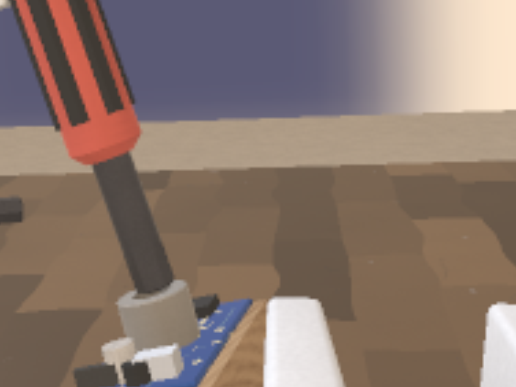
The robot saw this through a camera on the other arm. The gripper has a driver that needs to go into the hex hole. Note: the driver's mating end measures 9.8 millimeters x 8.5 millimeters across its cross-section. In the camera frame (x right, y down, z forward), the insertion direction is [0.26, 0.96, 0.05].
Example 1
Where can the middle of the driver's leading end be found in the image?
[156, 288]
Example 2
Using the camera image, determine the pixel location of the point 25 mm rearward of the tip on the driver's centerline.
[122, 190]
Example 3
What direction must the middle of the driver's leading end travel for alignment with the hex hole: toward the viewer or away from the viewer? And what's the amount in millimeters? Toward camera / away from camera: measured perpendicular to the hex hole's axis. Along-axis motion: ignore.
Can't tell exactly from this view: probably between 7.0 mm toward and 5.0 mm away. I'd look again from closer, or from another side.
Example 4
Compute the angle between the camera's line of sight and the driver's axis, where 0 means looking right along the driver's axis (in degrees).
79
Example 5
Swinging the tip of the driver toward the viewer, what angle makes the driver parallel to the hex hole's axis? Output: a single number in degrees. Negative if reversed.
-1
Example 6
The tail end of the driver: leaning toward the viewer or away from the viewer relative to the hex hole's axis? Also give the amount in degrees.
1° away
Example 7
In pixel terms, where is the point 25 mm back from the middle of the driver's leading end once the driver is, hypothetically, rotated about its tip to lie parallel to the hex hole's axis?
[129, 188]
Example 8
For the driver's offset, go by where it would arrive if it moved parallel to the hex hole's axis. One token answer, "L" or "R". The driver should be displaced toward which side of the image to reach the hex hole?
L
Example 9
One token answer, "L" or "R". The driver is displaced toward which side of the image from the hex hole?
R
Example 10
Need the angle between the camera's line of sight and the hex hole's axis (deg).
77
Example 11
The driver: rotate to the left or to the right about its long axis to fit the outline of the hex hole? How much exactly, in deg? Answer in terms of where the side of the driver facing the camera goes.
Unclear from this view: somewhere between 4° right and 35° right. I'd look again from closer, or from another side.
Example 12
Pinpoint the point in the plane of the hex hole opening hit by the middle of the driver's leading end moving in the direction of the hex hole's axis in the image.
[157, 289]
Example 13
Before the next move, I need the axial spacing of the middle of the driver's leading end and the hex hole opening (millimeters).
0.5
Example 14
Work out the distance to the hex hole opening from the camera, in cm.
27.5 cm
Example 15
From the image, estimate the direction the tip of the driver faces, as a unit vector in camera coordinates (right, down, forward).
[0.33, 0.94, 0.04]
